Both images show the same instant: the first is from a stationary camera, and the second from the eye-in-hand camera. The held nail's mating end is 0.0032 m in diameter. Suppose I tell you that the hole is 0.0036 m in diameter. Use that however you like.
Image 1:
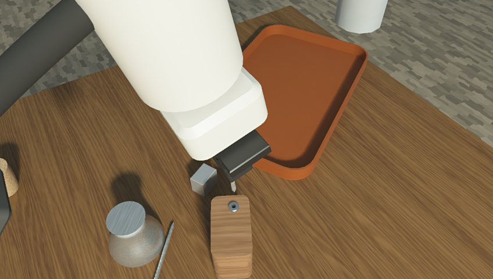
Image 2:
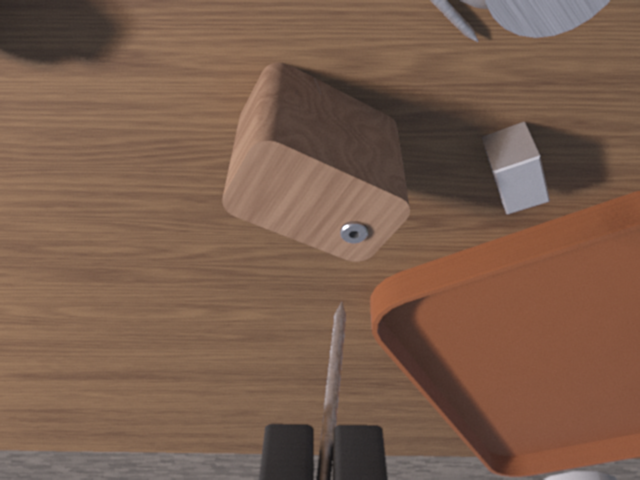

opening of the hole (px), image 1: [233, 206]
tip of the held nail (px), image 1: [234, 191]
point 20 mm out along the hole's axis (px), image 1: [232, 193]
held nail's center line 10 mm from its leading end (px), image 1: [233, 186]
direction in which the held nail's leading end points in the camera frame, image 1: [0.05, 0.55, 0.83]
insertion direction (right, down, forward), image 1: [0.01, 0.66, 0.75]
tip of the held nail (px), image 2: [341, 302]
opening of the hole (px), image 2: [354, 234]
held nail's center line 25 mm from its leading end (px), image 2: [334, 374]
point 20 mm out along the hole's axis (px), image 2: [356, 281]
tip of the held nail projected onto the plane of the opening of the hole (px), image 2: [340, 232]
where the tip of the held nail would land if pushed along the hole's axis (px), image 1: [235, 210]
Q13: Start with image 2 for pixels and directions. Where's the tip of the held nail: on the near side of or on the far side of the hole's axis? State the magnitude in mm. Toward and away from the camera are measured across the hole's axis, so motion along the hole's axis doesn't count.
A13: 1 mm to the near side
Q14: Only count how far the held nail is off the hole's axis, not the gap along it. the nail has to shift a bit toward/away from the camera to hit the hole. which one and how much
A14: away, 1 mm
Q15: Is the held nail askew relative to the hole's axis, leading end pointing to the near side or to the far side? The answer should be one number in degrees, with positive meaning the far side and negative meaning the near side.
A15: +6
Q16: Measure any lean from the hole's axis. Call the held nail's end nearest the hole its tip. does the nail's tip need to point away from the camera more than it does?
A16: no
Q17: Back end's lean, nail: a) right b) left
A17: b
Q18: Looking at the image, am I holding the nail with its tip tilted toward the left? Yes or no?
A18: No
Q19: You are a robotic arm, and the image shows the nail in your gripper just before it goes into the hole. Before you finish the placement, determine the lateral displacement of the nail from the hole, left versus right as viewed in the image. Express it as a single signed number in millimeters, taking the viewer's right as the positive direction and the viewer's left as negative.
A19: -4 mm
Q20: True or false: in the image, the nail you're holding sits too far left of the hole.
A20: True
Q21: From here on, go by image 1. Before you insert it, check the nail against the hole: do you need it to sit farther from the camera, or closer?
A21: Farther
